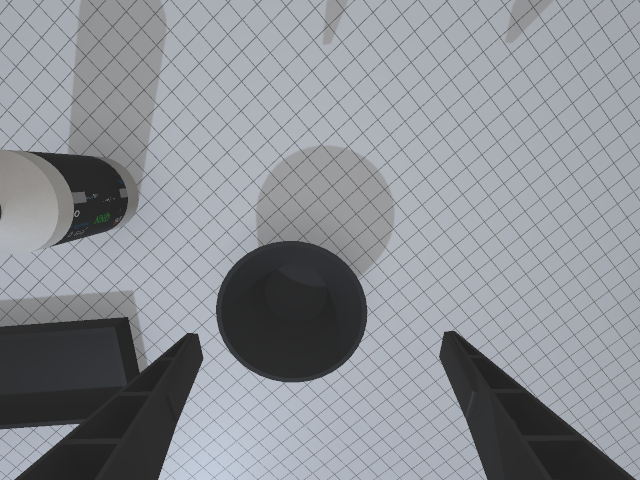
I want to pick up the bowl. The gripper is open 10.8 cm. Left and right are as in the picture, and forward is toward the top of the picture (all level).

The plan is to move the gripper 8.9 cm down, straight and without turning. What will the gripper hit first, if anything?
The bowl

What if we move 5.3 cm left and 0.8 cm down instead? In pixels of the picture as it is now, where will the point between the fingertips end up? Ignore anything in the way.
(208, 336)

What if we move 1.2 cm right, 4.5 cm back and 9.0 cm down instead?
(336, 339)
